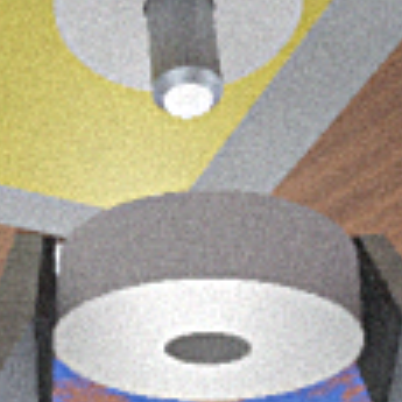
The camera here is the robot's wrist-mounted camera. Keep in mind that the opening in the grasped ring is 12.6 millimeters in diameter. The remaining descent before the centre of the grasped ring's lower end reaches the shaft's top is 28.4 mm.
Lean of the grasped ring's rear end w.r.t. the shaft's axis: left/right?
Left
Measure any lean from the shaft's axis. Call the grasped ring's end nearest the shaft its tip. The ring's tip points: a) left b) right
b
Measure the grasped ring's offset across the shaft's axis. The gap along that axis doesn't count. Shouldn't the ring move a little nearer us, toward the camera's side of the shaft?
Yes
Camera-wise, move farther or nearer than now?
Nearer
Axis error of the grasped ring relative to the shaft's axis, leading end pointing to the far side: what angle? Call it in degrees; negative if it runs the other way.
-5
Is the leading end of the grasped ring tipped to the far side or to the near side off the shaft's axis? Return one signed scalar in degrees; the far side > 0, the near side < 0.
-5
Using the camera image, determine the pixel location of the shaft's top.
(188, 100)
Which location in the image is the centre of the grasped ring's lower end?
(207, 267)
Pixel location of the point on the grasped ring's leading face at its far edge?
(212, 327)
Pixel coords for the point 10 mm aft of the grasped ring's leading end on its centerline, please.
(207, 329)
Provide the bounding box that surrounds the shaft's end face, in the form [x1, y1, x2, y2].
[164, 84, 211, 116]
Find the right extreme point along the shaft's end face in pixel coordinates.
(211, 98)
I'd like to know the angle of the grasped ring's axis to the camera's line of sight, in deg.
63
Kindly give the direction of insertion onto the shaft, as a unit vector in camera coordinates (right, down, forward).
[0.00, -0.82, 0.57]
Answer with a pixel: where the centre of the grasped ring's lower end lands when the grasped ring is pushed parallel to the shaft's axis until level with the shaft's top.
(194, 124)
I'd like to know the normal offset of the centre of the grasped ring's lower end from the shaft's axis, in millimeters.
5.9
